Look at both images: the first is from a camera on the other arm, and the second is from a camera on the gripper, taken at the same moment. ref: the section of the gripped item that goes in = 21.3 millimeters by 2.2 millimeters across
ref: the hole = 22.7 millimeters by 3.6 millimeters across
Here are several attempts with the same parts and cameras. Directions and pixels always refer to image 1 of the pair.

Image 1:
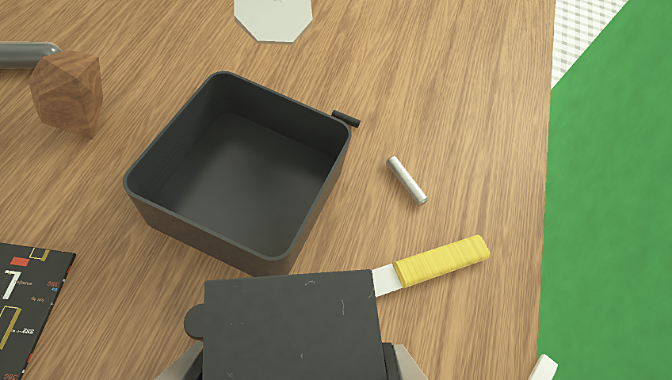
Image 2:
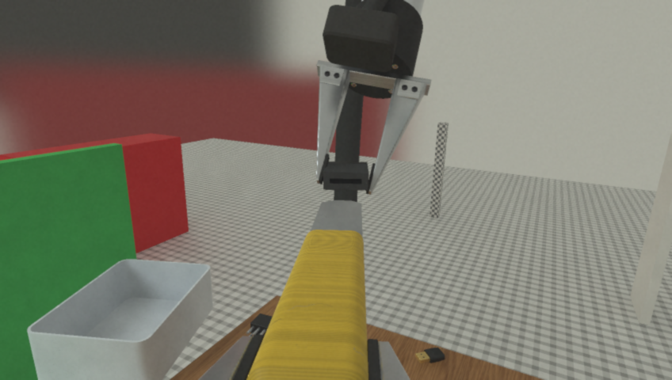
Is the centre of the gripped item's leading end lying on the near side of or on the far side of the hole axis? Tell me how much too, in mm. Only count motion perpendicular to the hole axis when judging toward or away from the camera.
Near side, 0.1 mm

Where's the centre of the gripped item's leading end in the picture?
(275, 42)

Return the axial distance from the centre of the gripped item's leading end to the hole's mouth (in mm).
64.1 mm

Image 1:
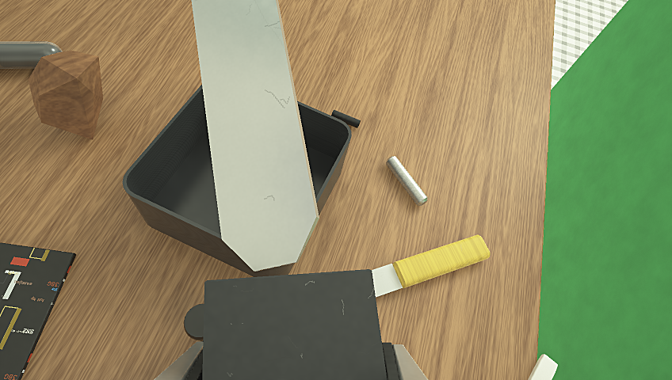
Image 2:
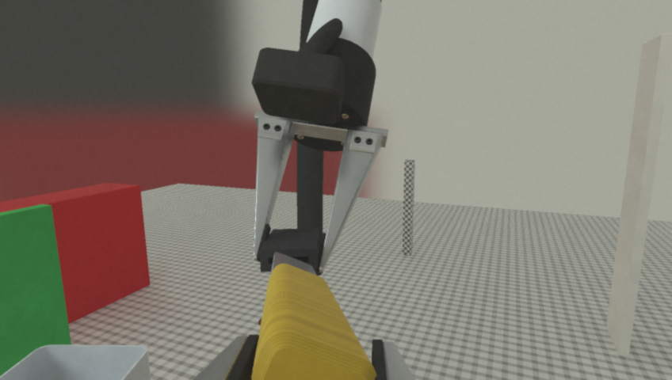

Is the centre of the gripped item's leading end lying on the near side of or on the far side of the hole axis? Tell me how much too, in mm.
Near side, 1.6 mm

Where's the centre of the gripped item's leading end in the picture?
(276, 266)

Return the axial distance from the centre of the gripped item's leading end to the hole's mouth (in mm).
2.8 mm
